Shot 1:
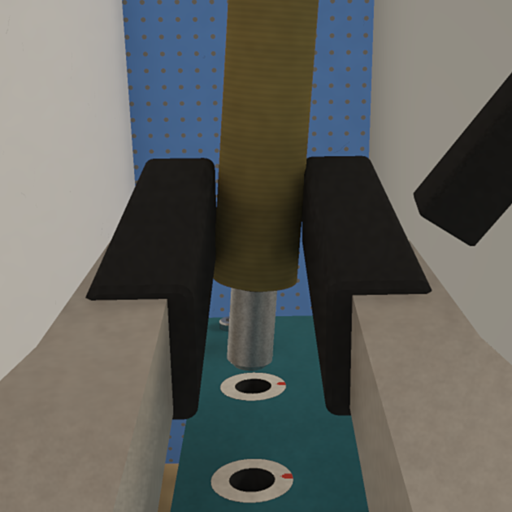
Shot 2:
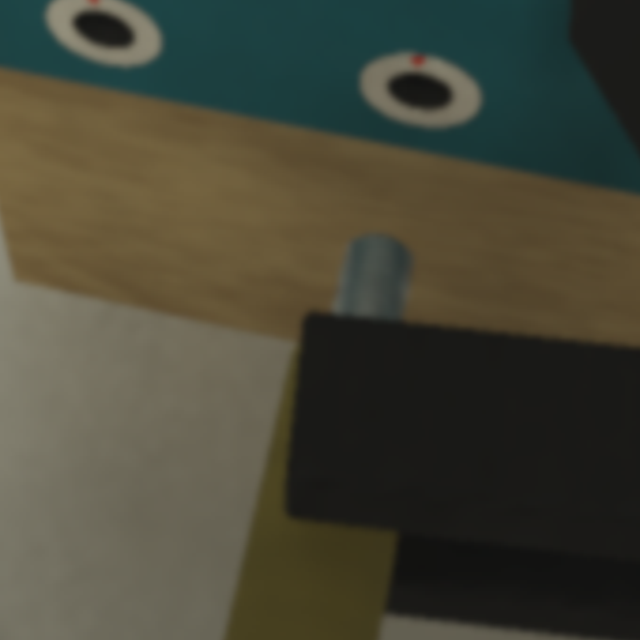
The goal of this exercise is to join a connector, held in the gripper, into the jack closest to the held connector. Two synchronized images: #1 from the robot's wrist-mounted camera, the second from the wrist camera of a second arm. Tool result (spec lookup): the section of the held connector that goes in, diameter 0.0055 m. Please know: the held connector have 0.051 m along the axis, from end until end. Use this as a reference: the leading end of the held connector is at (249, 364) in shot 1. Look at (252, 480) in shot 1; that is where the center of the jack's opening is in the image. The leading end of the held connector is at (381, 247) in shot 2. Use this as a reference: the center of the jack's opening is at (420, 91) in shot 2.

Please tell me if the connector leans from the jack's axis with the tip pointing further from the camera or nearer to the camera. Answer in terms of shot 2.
Further
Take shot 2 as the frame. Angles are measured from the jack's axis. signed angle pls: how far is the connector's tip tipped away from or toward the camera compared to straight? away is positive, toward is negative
+5°
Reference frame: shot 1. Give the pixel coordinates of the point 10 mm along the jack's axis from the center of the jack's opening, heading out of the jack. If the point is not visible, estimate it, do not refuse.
(250, 405)
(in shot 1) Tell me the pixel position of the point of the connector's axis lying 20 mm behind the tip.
(259, 204)
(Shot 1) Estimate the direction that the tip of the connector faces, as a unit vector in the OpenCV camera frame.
[-0.07, 0.97, 0.21]
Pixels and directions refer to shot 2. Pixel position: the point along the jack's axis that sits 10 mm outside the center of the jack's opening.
(399, 192)
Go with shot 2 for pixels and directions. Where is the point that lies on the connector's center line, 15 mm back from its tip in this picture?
(346, 419)
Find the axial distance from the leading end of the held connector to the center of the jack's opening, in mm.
15
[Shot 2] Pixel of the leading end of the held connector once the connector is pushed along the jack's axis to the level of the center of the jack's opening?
(413, 90)
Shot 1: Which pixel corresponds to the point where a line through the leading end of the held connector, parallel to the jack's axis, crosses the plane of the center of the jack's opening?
(251, 477)
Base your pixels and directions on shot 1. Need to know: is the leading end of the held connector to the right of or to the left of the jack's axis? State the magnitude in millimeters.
0 mm
